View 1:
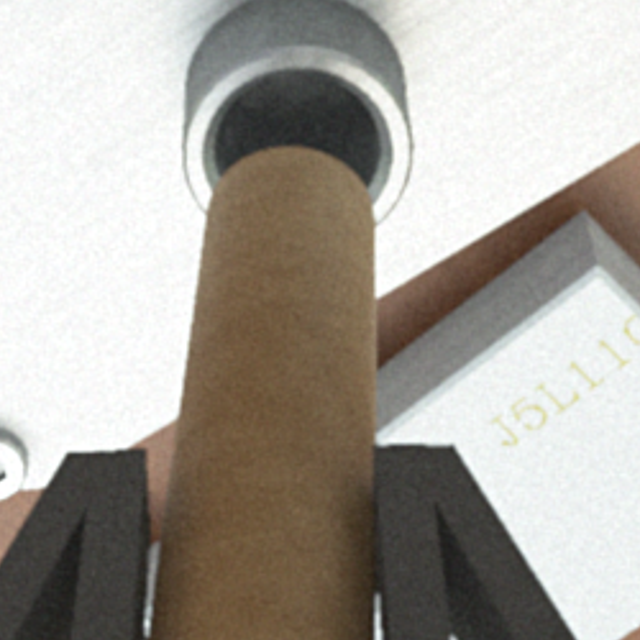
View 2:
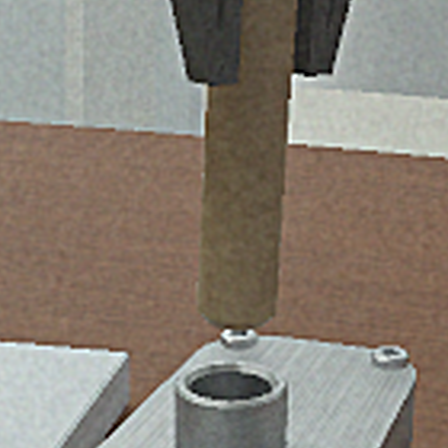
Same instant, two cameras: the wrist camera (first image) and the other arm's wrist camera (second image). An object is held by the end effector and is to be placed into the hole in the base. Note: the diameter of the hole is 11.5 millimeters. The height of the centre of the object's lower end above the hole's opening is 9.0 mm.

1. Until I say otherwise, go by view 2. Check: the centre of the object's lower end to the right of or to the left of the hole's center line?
right

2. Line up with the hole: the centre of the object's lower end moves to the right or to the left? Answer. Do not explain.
left

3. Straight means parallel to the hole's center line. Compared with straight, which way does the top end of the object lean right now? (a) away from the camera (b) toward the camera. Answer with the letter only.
a

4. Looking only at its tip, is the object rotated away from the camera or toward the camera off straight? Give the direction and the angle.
Toward the camera, 2°

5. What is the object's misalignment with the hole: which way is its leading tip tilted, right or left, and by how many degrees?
Left, 2 degrees
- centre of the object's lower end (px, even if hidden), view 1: (290, 213)
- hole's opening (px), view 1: (297, 156)
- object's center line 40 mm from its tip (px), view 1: (264, 595)
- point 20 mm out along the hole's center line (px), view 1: (303, 305)
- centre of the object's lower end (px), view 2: (236, 321)
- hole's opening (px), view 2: (230, 381)
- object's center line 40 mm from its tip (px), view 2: (253, 26)
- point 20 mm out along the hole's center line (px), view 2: (231, 243)
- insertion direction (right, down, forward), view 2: [-0.05, 0.95, 0.30]
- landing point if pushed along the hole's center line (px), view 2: (236, 381)
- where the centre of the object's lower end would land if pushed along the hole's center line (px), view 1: (288, 151)

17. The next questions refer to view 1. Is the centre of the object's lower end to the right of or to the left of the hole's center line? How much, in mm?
left, 0.6 mm
